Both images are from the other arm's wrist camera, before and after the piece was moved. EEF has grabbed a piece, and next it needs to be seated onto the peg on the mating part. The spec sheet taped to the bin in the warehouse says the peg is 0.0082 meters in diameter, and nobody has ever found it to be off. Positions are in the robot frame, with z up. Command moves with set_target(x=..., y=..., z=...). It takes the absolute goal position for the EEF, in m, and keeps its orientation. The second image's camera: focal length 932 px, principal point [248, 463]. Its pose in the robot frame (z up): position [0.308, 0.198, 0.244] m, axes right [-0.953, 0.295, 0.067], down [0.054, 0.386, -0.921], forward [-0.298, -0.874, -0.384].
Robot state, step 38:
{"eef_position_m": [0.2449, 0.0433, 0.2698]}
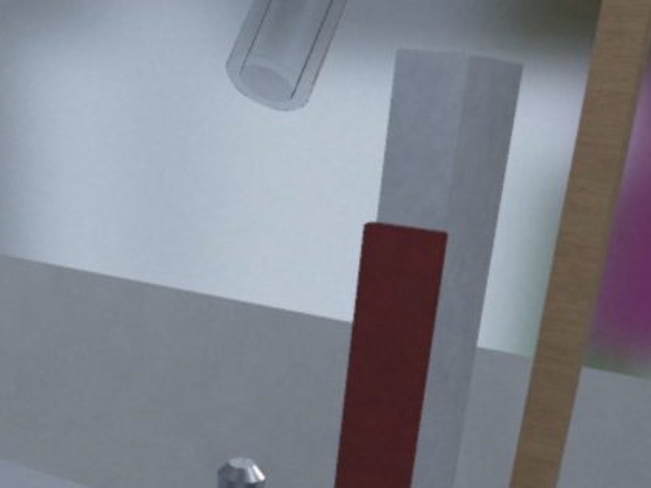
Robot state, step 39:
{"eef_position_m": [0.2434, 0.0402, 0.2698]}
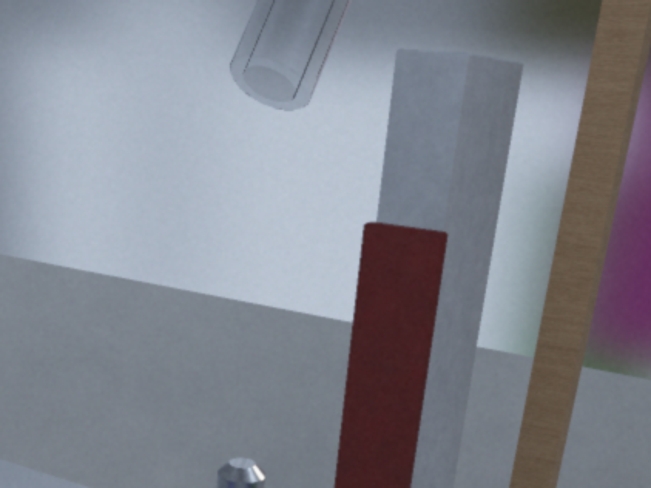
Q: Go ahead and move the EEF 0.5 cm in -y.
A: set_target(x=0.2434, y=0.0352, z=0.2698)
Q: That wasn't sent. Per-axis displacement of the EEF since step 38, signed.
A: [-0.0015, -0.0031, 0.0000]
